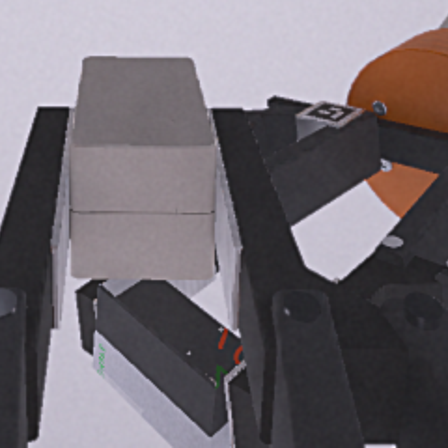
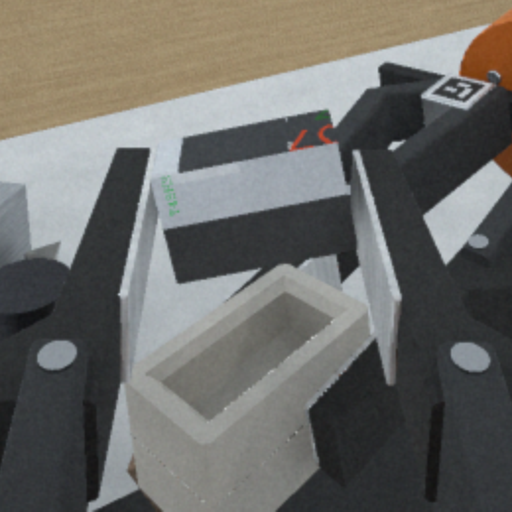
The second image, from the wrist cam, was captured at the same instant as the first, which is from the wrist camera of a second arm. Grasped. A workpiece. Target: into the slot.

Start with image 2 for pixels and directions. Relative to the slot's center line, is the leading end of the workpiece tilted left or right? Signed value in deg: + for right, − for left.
6
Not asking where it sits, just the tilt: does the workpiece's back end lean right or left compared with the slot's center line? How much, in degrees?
6° left
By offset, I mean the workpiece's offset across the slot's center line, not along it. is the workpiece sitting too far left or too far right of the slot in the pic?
too far right
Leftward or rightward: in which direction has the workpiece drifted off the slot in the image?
Rightward
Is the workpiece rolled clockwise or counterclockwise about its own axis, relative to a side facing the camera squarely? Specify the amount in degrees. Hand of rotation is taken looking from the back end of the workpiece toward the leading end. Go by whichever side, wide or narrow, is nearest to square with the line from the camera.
6° clockwise
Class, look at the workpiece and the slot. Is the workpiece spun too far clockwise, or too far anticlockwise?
clockwise
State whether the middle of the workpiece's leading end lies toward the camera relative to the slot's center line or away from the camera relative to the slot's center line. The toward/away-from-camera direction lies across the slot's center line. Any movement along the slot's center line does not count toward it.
toward
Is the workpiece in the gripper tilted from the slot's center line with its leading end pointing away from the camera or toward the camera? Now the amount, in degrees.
1° away
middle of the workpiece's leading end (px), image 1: (174, 315)
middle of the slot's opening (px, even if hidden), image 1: (139, 208)
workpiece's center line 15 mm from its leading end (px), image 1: (168, 376)
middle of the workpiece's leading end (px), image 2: (266, 247)
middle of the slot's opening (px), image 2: (250, 340)
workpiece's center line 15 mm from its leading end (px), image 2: (250, 175)
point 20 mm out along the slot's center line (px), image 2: (240, 248)
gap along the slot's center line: 23 mm
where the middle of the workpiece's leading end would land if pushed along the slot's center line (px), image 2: (278, 356)
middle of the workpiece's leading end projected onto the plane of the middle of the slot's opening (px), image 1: (175, 209)
